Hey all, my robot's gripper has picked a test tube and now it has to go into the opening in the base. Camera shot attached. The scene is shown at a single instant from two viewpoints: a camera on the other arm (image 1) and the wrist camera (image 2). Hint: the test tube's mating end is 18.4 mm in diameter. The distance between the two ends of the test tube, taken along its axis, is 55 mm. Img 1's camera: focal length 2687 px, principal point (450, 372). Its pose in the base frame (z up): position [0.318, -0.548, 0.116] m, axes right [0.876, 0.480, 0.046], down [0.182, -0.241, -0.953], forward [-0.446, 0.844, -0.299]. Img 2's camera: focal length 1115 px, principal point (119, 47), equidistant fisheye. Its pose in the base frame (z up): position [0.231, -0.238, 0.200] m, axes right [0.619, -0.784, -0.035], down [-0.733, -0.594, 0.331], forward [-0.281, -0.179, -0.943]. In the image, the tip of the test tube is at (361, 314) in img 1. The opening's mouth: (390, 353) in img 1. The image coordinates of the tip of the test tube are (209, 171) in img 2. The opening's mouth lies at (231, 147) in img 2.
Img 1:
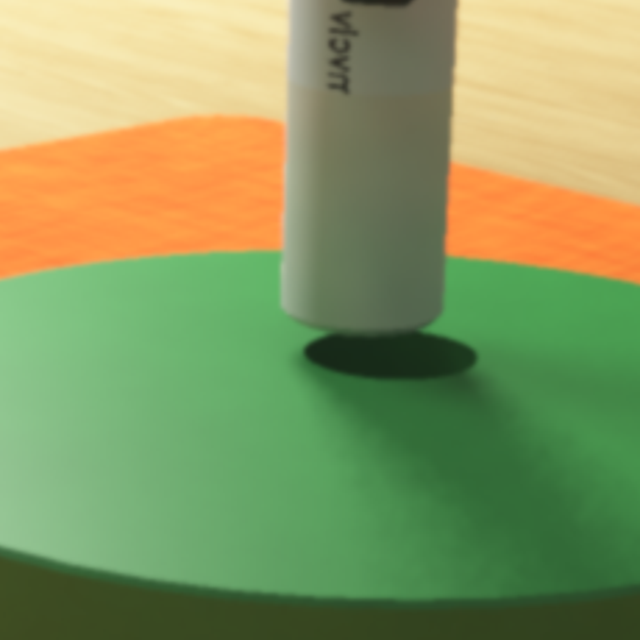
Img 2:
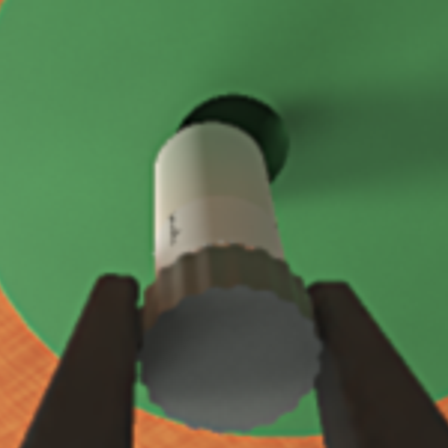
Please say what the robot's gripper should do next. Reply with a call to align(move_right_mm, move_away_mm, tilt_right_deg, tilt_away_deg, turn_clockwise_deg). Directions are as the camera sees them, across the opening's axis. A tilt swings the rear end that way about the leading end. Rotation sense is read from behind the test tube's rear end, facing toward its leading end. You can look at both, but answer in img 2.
align(4.2, -2.3, 0, 0, 0)
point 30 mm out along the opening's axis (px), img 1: (401, 90)
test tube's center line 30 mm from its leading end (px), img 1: (371, 52)
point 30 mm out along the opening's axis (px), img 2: (243, 232)
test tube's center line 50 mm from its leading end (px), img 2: (227, 339)
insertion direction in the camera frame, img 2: [0.04, -0.33, 0.94]
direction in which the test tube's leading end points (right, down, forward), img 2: [0.03, -0.33, 0.94]
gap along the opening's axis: 3.5 mm
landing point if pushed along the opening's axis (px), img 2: (208, 162)
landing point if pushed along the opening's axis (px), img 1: (360, 343)
